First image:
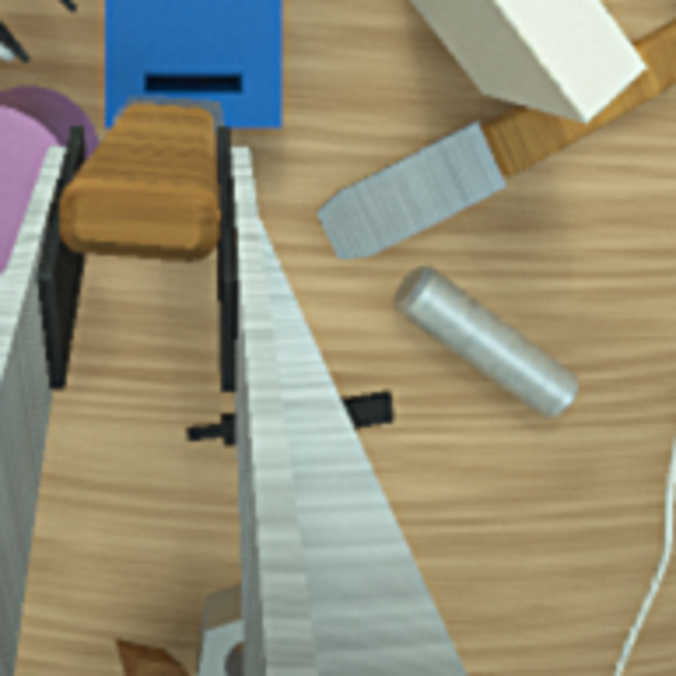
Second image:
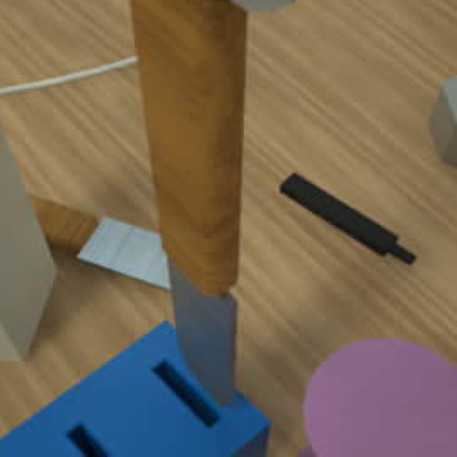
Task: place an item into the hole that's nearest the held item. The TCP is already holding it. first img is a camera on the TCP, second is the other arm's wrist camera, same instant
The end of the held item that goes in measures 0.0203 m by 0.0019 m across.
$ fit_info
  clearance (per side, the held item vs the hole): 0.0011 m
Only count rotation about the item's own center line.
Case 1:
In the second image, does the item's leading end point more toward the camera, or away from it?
away
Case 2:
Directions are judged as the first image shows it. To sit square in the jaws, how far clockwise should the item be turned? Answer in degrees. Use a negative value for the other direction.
-4
